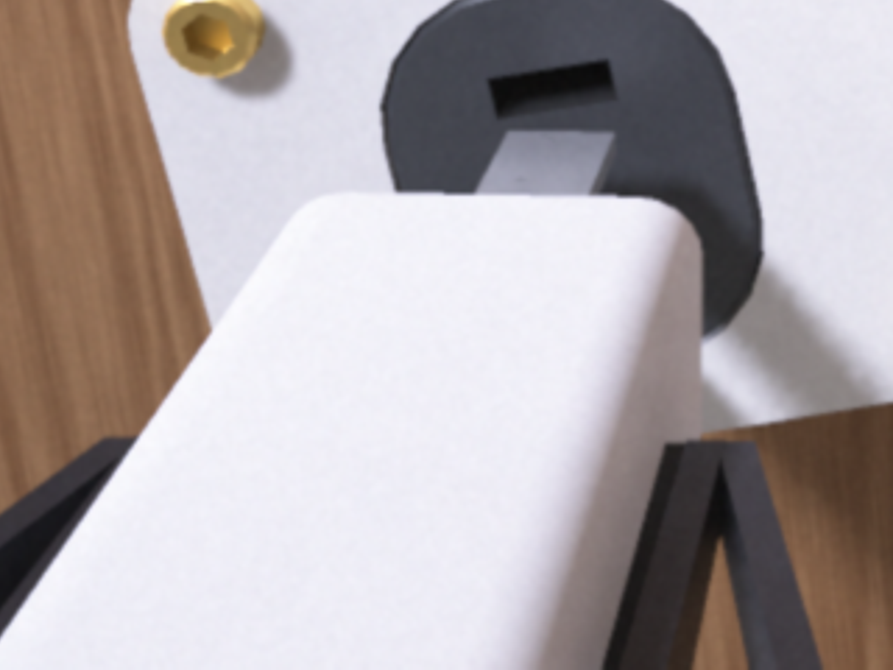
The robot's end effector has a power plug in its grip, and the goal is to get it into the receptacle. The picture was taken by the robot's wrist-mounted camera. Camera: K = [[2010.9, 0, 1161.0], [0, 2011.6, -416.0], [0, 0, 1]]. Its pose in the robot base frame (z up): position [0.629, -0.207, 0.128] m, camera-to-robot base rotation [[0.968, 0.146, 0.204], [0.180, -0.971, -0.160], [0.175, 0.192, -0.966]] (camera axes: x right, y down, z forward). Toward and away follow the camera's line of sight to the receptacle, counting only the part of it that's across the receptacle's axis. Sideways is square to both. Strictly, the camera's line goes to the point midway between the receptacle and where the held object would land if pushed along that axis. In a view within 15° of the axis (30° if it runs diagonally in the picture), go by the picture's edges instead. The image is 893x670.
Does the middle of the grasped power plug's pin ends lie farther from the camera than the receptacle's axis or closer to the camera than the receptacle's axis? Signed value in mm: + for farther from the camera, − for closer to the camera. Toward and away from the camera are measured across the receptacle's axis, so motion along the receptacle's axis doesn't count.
1.6
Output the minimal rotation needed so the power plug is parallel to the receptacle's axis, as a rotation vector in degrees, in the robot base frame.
[0, -1, 0]
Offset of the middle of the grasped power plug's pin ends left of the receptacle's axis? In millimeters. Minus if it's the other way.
-0.8
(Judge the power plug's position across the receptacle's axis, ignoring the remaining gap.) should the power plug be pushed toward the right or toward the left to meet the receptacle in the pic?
toward the left
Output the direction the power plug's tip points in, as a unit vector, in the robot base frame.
[0.11, 0.03, -0.99]
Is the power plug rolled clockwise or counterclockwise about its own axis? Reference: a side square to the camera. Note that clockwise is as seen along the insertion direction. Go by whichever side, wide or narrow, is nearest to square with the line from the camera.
counterclockwise
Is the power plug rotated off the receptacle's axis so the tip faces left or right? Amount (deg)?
1° left
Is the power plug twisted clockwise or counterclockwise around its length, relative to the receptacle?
clockwise
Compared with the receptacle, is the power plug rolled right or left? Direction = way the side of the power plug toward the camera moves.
right
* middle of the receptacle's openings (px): x=574, y=181
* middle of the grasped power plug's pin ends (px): x=564, y=235
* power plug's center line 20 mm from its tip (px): x=476, y=438
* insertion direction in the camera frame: [-0.05, -0.21, 0.98]
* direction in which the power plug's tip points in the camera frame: [-0.06, -0.21, 0.98]
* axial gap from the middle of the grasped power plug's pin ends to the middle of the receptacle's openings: 3.4 mm
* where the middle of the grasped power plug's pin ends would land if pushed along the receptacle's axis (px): x=577, y=206
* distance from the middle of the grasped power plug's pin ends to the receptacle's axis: 1.7 mm
